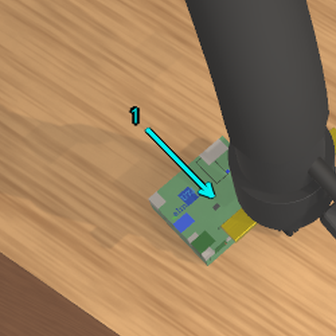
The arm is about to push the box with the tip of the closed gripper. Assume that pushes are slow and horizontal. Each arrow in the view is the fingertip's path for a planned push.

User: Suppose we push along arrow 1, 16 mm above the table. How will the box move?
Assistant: It slides along with almost no turn.
